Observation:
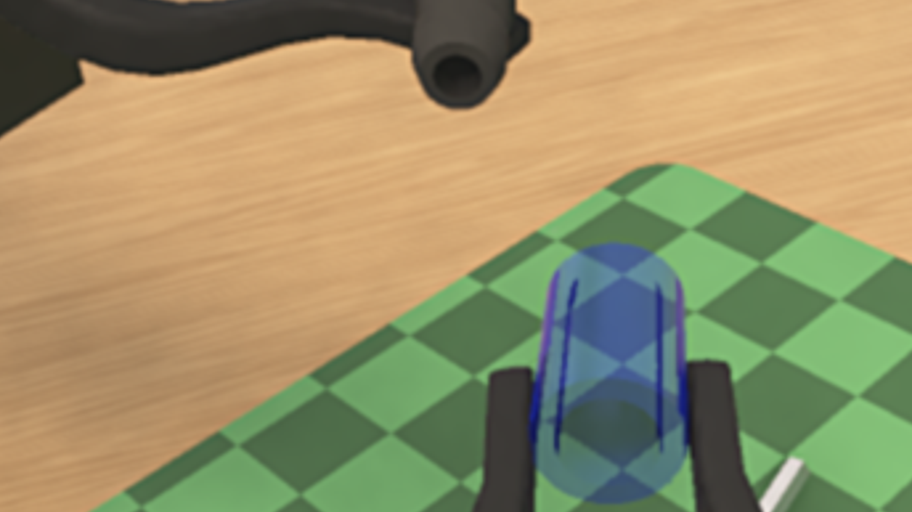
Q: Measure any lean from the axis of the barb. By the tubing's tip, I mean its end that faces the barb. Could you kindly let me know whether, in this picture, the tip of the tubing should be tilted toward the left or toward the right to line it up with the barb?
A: The tip should be tilted toward the left.
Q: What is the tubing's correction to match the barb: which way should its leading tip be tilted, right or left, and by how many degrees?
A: Left, 4 degrees
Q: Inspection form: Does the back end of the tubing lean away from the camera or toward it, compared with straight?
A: The back end leans 5° toward the camera.
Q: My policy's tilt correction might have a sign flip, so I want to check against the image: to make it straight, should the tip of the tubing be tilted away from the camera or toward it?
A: The tip should be tilted toward the camera.
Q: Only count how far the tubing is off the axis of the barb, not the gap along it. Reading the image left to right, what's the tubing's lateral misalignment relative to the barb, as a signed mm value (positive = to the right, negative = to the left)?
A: +18 mm
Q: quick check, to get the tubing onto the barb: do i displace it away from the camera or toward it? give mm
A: toward the camera, 25 mm
